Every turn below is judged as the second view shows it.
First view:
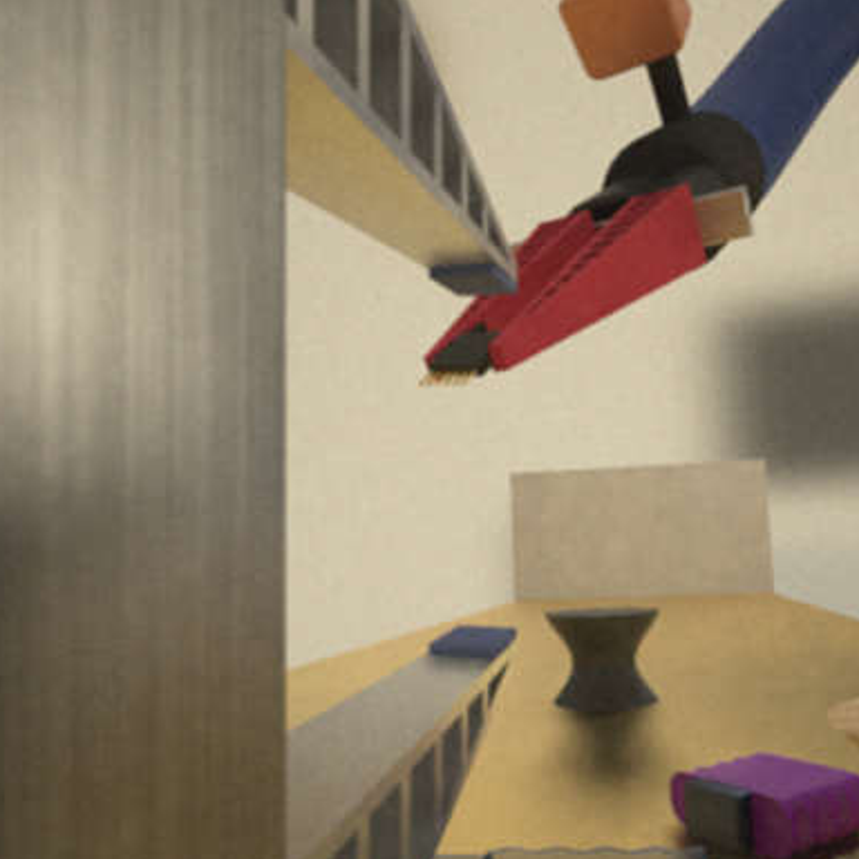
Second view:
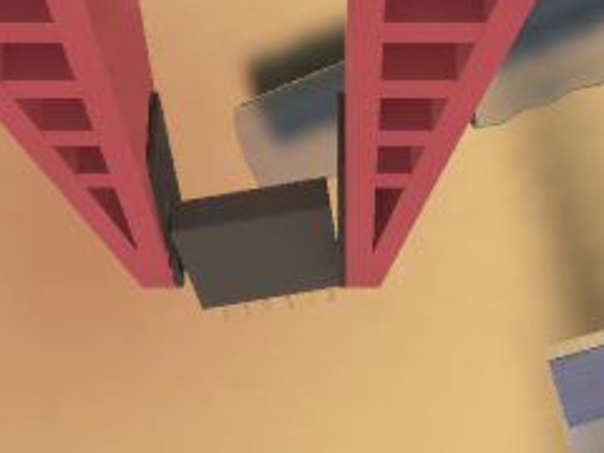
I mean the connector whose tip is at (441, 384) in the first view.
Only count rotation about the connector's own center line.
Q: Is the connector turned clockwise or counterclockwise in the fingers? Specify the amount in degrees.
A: 9° counterclockwise
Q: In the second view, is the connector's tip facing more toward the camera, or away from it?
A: Away
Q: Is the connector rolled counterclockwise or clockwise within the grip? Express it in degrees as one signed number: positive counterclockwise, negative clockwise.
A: 9
